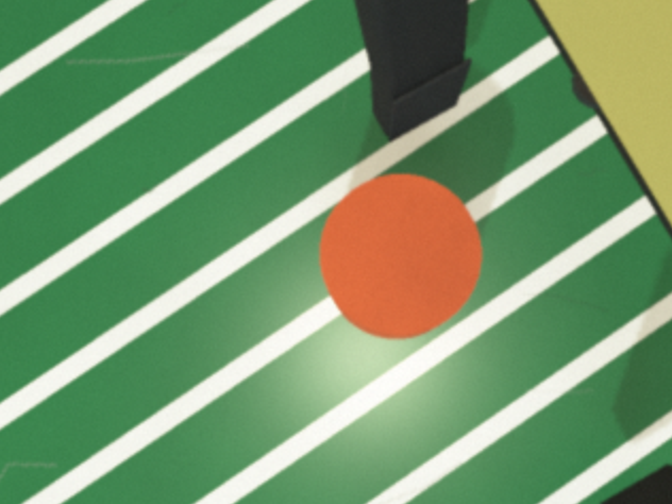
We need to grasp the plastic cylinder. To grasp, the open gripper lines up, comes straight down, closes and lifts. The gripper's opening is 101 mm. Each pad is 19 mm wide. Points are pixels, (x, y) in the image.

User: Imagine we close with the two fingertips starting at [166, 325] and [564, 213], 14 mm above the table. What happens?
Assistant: It's held firmly, and lifts cleanly.
